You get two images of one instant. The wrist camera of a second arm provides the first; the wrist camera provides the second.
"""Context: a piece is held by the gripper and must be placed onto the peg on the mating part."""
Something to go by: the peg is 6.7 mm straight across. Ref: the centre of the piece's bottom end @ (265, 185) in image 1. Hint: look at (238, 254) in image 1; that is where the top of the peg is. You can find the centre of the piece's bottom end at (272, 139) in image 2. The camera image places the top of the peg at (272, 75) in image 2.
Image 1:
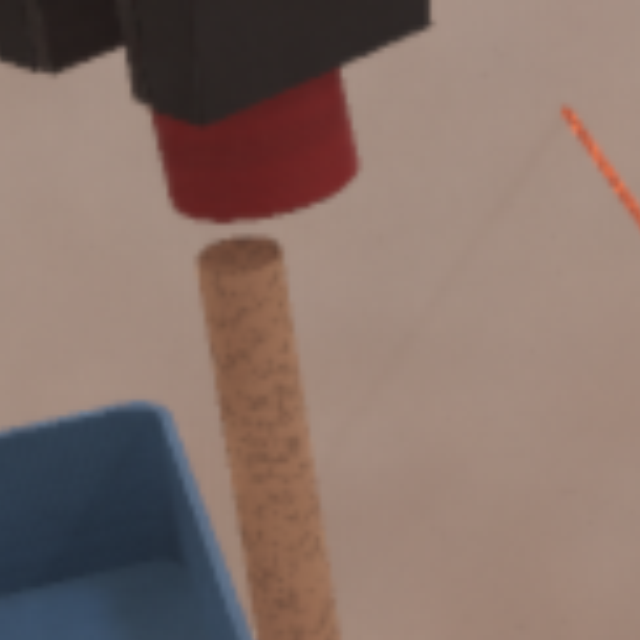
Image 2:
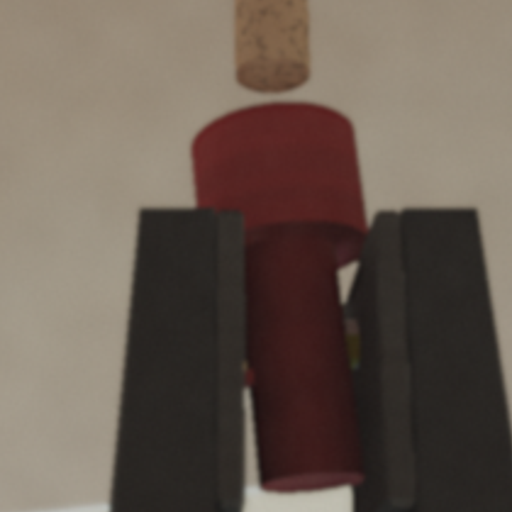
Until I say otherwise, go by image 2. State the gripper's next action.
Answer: Swing the piece's tail end 5° left, pivoting on its leading end. Move the piece 3.6 mm towards the camera. Then push it straight on.
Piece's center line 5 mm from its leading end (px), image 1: (252, 125)
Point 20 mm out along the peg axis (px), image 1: (200, 13)
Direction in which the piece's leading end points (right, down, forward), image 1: [0.19, 0.95, 0.23]
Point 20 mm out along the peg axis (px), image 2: (276, 289)
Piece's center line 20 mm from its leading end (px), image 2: (296, 352)
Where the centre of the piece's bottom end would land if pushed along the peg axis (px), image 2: (271, 95)
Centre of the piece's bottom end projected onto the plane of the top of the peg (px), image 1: (273, 237)
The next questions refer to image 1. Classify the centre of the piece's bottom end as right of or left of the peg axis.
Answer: Right
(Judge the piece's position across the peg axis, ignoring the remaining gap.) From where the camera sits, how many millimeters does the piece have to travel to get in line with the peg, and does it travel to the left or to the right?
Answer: 2.9 mm, to the left
